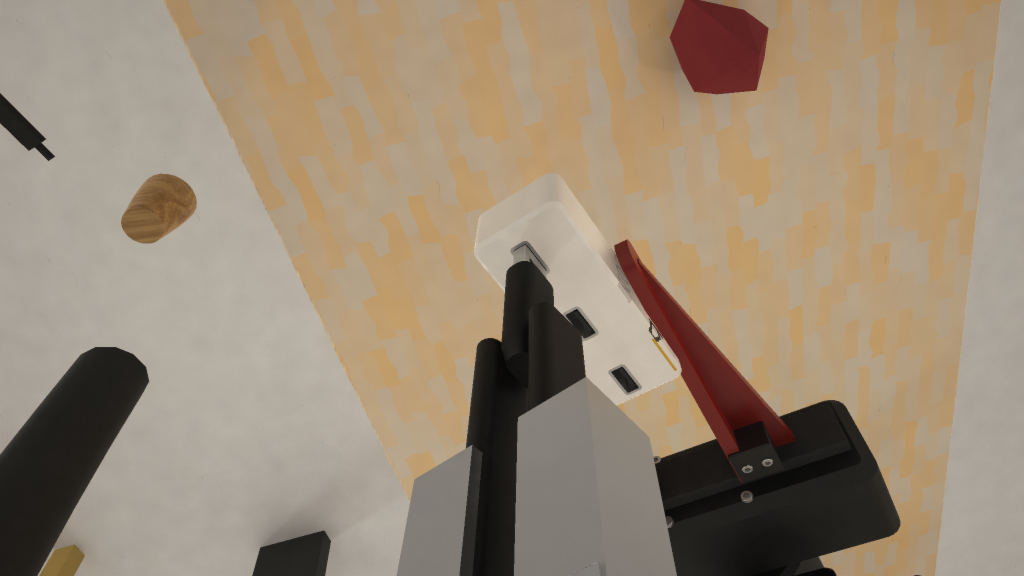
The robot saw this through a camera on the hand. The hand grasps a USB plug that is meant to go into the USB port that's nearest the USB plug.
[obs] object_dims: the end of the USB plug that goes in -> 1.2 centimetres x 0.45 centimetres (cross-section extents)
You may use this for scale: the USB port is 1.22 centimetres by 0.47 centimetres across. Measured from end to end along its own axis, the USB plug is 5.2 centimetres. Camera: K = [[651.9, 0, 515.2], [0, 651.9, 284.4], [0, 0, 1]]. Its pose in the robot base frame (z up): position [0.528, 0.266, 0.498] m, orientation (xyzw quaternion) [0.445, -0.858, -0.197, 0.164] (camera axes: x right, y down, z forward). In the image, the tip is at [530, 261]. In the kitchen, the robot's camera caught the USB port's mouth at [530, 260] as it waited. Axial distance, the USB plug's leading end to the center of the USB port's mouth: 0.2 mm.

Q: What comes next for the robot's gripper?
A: It's lined up and straight, so guide it straight in.

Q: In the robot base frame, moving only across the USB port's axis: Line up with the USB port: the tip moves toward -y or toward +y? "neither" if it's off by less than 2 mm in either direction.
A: neither

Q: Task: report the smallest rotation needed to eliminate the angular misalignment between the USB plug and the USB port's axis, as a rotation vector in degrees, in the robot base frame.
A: [0, 0, 0]

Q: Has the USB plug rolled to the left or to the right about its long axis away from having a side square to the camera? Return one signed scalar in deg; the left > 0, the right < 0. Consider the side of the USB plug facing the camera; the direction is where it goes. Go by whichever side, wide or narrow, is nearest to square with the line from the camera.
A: 35

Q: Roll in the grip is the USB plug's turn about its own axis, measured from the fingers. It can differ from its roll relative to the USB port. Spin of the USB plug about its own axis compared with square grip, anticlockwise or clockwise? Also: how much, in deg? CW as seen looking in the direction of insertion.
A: Clockwise, 6°

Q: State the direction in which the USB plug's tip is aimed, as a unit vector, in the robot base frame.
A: [0.00, -0.15, -0.99]

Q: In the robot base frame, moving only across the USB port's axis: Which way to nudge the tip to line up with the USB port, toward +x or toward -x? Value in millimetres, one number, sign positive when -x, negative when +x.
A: 0.1

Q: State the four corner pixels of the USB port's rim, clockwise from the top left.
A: [513, 250], [525, 243], [547, 270], [535, 277]

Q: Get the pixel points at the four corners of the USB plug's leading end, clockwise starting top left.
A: [513, 251], [525, 244], [546, 271], [534, 277]

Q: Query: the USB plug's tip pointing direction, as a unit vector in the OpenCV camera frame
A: [0.02, -0.56, 0.83]

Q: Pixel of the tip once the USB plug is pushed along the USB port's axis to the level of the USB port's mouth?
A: [530, 260]

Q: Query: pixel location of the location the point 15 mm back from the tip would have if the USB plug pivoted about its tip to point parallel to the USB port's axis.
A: [530, 287]

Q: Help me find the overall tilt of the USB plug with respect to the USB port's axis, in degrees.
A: 0°
